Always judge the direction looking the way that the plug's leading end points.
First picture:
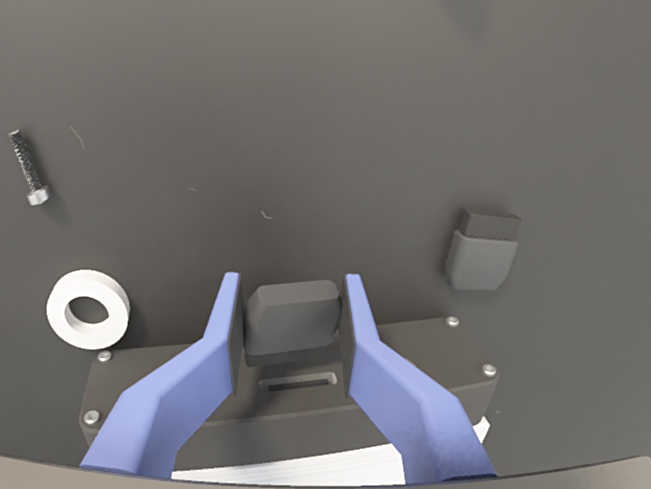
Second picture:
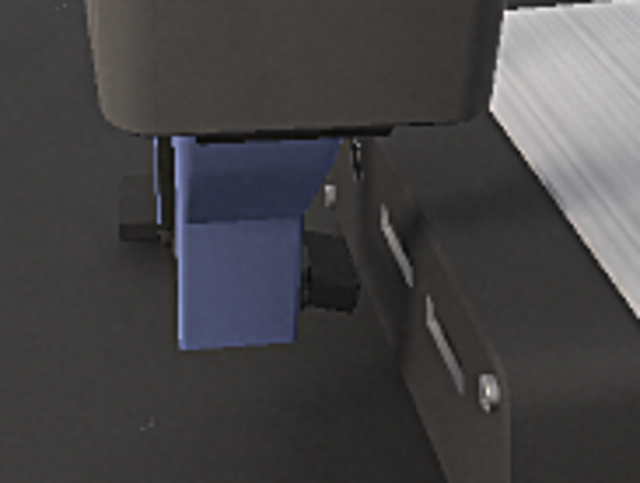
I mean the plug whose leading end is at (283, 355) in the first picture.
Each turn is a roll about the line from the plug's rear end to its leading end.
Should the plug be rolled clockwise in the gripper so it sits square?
Yes
